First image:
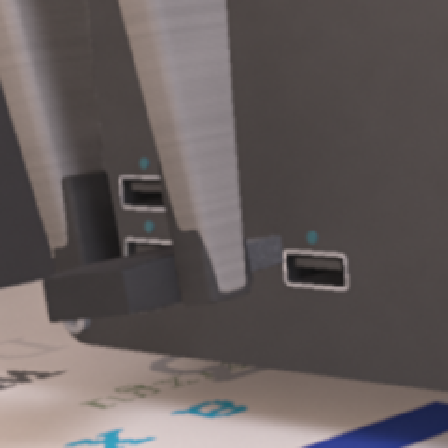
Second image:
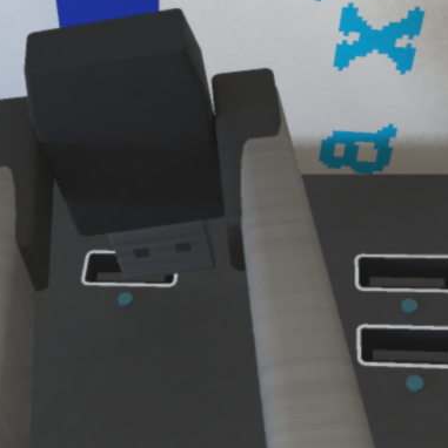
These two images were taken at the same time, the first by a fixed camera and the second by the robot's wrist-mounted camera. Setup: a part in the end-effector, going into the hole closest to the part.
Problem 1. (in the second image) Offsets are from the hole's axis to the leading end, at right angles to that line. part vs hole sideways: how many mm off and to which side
5.4 mm, right

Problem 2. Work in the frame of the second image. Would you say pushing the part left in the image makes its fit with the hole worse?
No

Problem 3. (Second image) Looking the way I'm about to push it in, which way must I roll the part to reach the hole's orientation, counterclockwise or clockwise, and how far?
Clockwise, 8°.

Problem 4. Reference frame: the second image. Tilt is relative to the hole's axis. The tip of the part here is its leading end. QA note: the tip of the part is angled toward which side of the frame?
Right

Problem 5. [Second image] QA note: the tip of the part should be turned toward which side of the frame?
Left

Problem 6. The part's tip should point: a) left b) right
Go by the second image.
a

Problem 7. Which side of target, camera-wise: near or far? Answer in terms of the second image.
Near.

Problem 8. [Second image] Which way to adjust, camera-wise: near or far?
Far.

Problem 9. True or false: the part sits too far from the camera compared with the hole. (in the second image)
False
